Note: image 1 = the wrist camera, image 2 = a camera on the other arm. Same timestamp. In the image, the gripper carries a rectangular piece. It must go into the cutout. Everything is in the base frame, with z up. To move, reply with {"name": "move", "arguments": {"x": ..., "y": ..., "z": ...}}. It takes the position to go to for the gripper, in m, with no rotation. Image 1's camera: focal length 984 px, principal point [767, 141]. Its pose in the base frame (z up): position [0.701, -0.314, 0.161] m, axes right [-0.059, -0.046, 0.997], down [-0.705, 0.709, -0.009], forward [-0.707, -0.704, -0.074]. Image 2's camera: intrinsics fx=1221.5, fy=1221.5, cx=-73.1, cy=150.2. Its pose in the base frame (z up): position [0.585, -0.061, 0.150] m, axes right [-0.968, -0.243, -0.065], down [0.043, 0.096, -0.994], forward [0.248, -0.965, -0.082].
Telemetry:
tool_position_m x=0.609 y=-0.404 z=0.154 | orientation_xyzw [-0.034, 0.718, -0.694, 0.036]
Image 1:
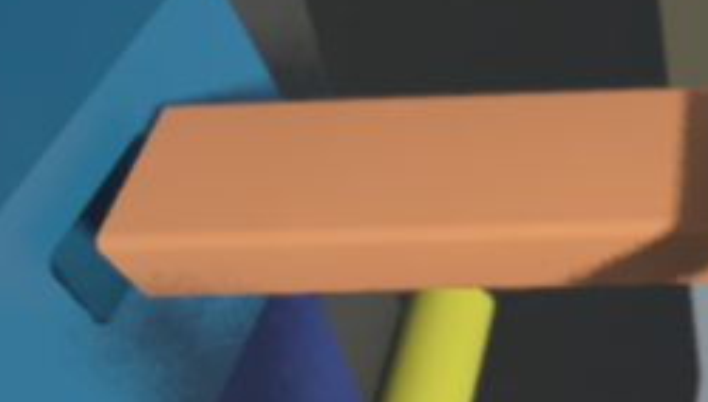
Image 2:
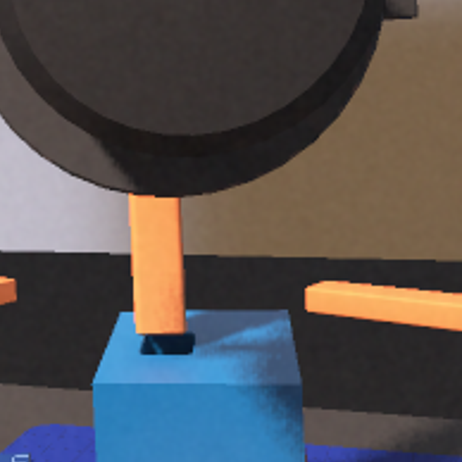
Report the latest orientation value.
[-0.034, 0.718, -0.694, 0.036]

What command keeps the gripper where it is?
{"name": "move", "arguments": {"x": 0.609, "y": -0.404, "z": 0.154}}
